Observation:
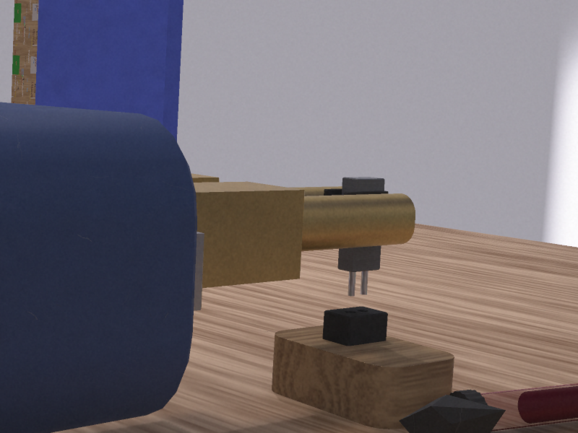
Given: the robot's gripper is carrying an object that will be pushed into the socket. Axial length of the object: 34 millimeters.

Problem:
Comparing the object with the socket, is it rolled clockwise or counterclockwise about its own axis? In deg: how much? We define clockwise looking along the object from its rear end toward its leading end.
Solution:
0°

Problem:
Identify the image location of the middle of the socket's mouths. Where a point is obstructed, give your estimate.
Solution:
(356, 311)

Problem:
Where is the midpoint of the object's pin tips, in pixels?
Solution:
(357, 294)

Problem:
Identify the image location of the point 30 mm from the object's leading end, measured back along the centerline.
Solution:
(363, 192)

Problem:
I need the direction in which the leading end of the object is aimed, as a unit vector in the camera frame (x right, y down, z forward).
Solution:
[-0.05, 0.99, 0.10]

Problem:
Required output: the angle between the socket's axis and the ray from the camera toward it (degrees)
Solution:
79°

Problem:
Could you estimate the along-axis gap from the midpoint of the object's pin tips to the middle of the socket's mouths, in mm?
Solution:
5 mm

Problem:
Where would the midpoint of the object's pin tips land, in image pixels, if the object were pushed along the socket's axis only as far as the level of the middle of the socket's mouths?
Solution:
(356, 311)
